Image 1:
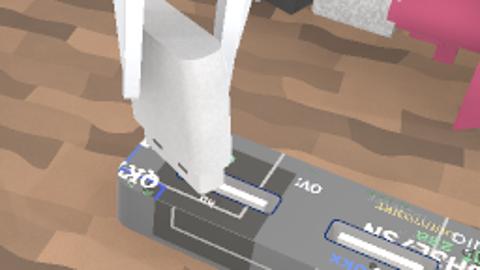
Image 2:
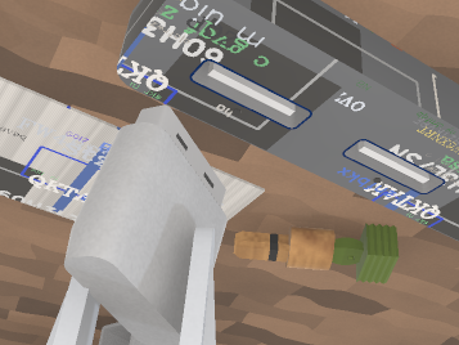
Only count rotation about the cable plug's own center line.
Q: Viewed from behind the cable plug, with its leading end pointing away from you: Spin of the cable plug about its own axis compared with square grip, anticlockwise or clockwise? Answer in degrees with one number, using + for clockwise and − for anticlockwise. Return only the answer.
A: -26.3
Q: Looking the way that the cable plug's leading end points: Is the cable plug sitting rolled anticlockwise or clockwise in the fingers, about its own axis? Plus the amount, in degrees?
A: 26.3 degrees anticlockwise
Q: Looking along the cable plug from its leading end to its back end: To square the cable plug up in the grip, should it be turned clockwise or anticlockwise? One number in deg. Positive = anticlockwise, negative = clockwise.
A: 26.3
